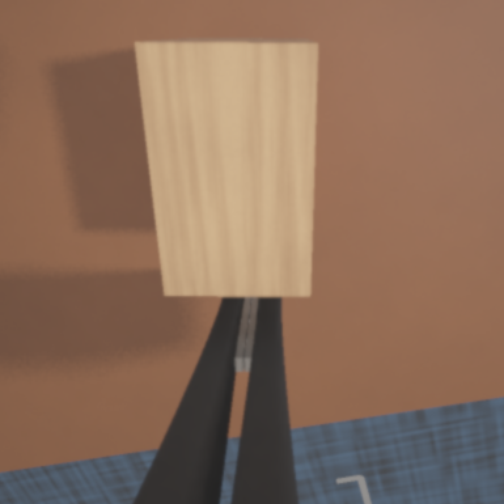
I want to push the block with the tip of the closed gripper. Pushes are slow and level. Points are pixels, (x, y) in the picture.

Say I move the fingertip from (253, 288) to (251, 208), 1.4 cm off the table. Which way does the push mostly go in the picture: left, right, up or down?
up

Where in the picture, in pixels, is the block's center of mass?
(244, 151)

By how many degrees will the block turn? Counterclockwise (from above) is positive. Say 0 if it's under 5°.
0
